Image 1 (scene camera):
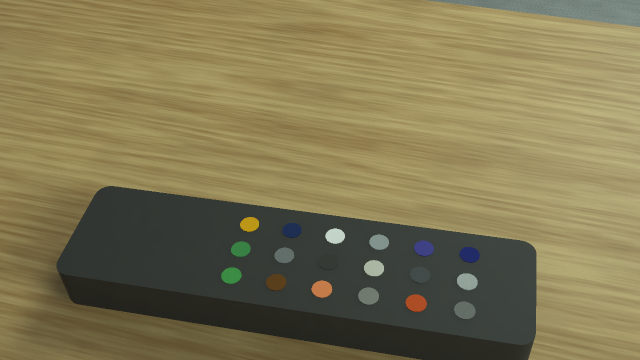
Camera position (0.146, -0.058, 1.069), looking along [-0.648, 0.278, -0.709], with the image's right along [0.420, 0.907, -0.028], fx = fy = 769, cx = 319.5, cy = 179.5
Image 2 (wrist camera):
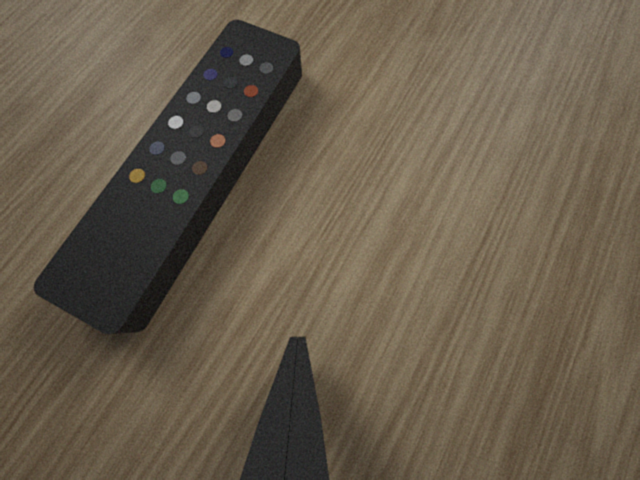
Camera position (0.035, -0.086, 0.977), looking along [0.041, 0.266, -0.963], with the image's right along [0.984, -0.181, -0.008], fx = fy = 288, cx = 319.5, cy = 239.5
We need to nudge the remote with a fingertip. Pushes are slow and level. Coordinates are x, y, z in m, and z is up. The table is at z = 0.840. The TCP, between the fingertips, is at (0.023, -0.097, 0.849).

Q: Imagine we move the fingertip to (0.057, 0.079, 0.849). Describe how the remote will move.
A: It slides along with almost no turn.
